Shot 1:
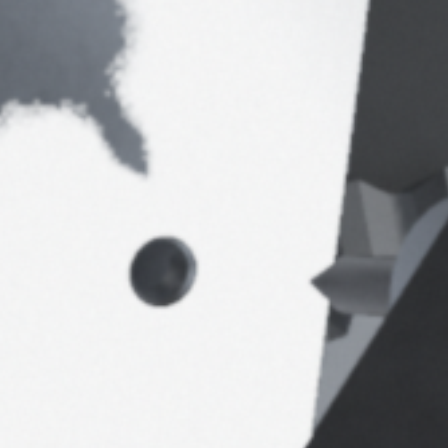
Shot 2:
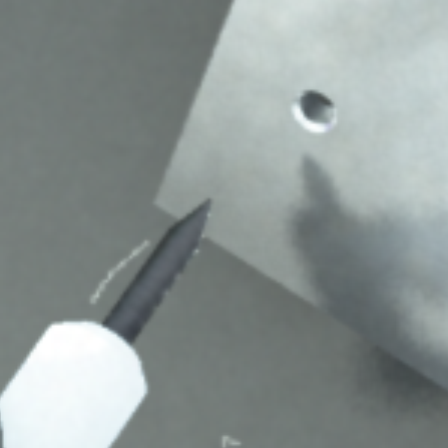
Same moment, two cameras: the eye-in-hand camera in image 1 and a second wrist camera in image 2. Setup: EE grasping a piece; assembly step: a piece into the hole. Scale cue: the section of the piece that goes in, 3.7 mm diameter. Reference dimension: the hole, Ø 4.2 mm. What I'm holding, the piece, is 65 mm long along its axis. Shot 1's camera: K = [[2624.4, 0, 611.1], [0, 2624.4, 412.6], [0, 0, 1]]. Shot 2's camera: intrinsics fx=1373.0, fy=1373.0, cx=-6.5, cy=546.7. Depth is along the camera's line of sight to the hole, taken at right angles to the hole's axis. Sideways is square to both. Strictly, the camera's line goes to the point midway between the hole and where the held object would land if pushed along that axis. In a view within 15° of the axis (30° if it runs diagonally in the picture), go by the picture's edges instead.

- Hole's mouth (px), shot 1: (163, 271)
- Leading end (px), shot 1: (311, 281)
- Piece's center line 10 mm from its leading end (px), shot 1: (384, 286)
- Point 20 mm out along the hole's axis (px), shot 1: (290, 340)
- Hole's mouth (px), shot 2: (314, 111)
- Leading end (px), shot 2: (210, 200)
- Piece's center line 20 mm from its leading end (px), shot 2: (107, 347)
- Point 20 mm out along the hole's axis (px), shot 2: (223, 230)
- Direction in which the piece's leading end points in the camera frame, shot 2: [0.56, -0.80, 0.23]
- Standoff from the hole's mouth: 15.2 mm
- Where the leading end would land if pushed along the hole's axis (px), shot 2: (279, 112)
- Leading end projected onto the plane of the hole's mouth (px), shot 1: (214, 233)
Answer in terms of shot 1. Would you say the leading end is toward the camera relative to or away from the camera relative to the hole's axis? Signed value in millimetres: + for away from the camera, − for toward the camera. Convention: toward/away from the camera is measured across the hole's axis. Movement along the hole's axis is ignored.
2.1
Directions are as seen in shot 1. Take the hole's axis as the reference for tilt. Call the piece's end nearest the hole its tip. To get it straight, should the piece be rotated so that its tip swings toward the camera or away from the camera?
Toward the camera
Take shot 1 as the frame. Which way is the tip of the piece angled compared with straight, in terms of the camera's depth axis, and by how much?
Away from the camera, 5°
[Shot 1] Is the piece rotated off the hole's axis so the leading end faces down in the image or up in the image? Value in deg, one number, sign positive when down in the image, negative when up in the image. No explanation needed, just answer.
9
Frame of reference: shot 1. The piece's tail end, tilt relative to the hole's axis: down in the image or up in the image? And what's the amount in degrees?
Up, 9 degrees
